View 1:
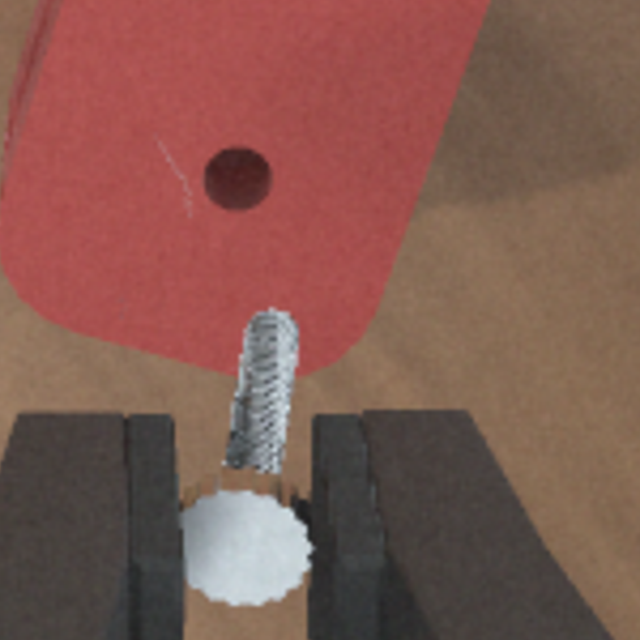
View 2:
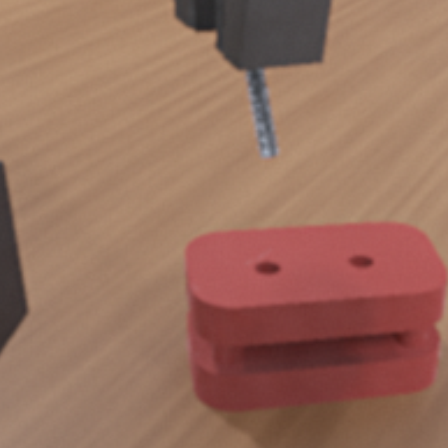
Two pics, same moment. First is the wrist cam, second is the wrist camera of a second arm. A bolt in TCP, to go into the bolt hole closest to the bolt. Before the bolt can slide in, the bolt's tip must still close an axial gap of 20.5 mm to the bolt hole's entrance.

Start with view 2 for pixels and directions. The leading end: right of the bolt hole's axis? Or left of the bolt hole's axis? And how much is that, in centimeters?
Right, 0.01 cm

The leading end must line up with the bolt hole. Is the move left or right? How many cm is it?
Left, 0.01 cm

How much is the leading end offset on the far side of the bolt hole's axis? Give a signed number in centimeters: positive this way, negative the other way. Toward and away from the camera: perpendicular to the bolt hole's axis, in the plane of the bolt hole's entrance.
-0.16

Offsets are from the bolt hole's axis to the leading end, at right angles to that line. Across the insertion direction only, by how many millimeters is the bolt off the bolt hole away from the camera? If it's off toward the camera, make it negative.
-1.6 mm

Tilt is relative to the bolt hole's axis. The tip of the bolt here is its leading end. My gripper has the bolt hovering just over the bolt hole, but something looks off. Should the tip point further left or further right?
Further left.

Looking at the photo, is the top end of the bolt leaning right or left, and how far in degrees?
Left, 10°

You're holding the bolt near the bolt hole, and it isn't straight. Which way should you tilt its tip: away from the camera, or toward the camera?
away

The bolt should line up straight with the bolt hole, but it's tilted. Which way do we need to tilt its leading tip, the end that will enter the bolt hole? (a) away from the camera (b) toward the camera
a

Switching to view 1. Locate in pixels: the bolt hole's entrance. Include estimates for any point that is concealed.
[237, 179]

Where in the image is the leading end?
[272, 330]

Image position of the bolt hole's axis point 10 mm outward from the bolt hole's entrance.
[241, 244]

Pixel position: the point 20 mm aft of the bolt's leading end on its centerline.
[241, 544]

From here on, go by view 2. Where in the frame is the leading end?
[269, 154]

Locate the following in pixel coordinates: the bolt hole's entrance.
[267, 268]

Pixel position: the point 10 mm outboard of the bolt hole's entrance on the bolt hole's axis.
[268, 212]

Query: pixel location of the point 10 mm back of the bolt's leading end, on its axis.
[258, 91]

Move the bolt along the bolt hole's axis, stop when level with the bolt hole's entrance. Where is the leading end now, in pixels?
[267, 273]

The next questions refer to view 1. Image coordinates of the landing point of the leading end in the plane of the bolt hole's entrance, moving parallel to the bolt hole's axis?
[261, 189]
